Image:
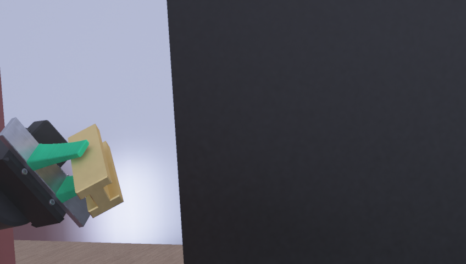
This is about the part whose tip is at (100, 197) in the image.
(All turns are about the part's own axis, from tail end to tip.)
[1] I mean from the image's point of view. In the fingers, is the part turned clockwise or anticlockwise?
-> Clockwise
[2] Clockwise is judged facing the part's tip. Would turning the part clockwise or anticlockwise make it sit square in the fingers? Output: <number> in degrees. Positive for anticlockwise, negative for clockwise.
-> 6
